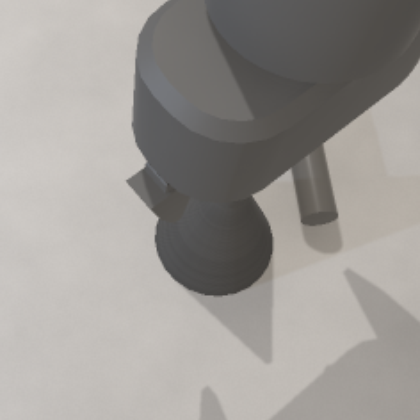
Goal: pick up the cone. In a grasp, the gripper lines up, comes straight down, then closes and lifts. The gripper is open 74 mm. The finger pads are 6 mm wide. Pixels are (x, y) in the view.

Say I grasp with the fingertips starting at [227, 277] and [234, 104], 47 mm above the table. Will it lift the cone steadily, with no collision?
Yes
